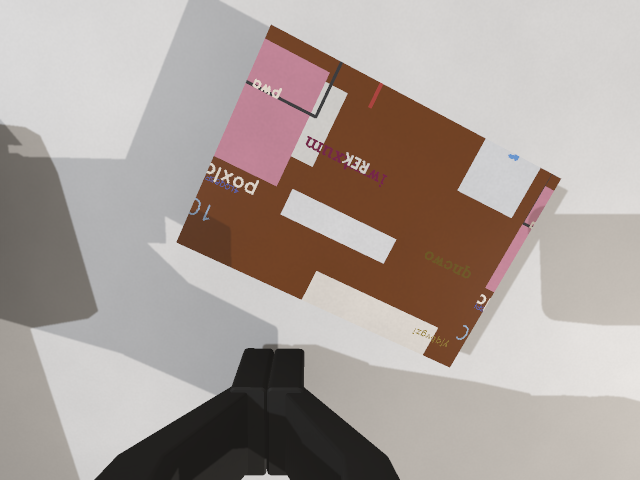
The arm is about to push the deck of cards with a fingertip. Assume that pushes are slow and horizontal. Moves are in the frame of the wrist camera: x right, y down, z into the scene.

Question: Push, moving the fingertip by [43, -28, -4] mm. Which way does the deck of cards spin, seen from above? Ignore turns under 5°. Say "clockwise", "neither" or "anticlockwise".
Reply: anticlockwise
